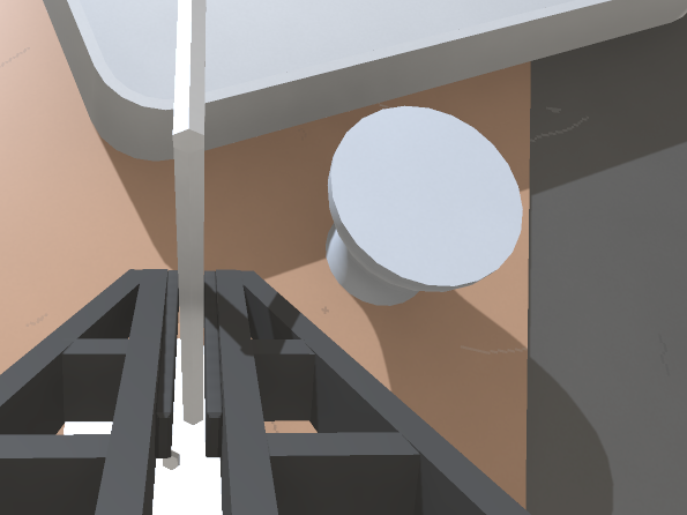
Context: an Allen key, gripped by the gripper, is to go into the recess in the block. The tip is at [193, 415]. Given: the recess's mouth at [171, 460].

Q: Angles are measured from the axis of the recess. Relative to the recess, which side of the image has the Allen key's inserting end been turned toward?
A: Right
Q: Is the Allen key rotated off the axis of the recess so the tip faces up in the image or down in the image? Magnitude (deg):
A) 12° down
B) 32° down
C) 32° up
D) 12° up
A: A
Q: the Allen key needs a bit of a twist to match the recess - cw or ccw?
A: ccw
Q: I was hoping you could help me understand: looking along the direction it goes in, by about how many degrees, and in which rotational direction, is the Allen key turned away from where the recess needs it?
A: 7° clockwise
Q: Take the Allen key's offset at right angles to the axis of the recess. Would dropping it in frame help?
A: Yes
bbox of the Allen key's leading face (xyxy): [183, 406, 203, 425]
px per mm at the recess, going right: 5.4
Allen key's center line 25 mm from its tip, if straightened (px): [218, 370]
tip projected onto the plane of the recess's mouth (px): [171, 454]
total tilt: 15°
